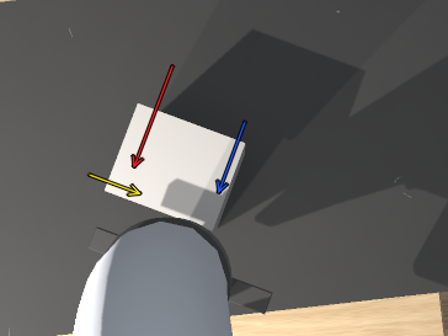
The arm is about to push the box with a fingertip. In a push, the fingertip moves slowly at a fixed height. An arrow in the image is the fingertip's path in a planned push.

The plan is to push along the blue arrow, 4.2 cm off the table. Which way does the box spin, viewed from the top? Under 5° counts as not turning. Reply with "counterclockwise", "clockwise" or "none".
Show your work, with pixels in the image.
The push goes from (244, 121) to (218, 191).
In the image, it goes mostly down.
The center of mass is at (180, 170).
The push's line passes right of the center of mass.
Pushing down, right of the center of mass, turns it clockwise.
Answer: clockwise
